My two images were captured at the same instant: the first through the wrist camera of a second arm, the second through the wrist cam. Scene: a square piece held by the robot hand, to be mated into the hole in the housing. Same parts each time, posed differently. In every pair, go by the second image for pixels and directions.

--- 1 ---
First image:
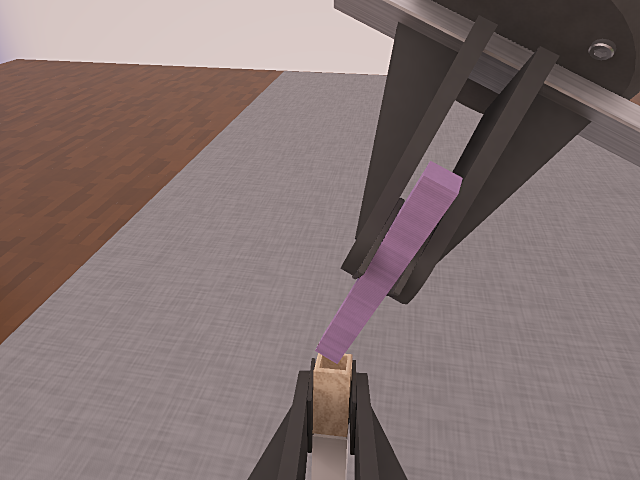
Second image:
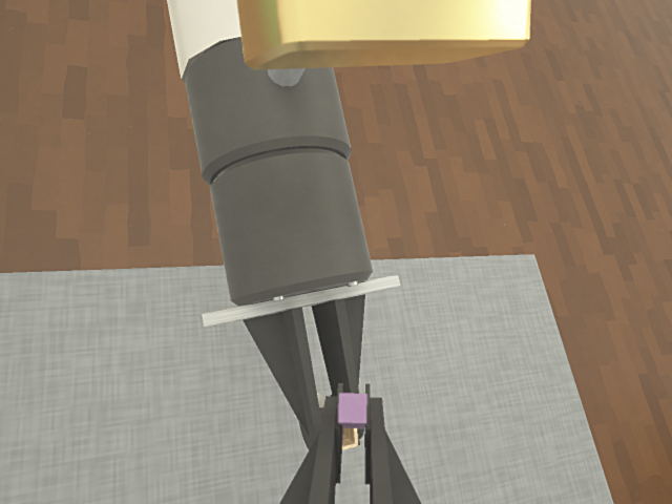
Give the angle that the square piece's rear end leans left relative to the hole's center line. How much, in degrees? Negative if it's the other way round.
24

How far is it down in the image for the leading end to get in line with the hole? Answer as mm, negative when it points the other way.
10.2

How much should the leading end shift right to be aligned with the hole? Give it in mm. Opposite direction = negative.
0.7
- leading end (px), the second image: (354, 418)
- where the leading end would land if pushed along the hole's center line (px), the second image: (343, 410)
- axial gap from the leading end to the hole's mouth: 10.9 mm

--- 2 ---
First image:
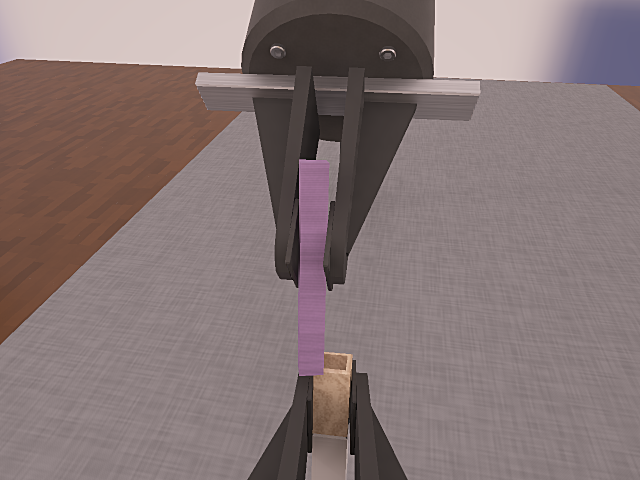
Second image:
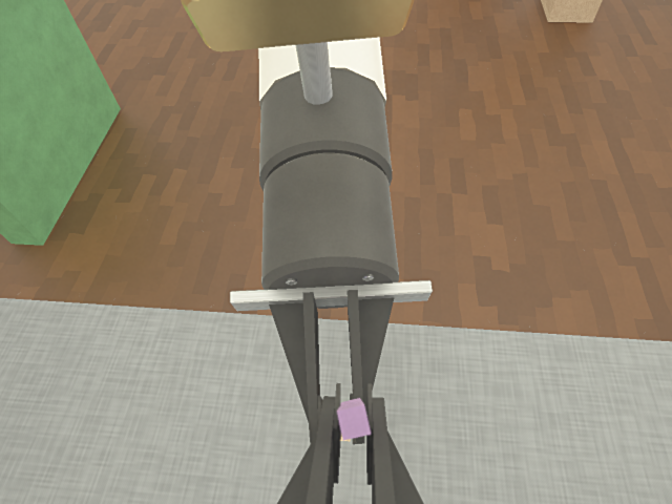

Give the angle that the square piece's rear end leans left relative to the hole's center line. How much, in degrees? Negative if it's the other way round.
0

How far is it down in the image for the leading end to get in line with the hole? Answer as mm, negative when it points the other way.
5.9

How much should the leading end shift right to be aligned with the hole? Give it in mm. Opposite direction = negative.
-6.8
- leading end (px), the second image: (352, 409)
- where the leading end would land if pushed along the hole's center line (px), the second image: (352, 409)
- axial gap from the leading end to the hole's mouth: 0.8 mm
